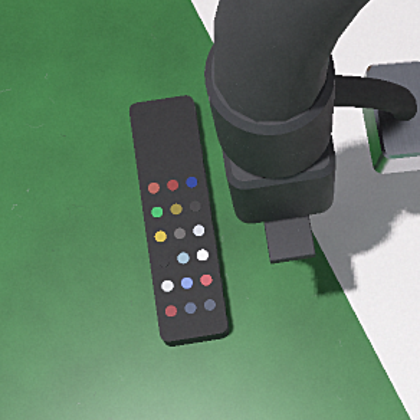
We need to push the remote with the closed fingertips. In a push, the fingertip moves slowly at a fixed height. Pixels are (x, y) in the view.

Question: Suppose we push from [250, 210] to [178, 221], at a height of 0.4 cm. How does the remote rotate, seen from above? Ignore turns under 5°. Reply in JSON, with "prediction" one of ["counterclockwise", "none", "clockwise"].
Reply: {"prediction": "none"}
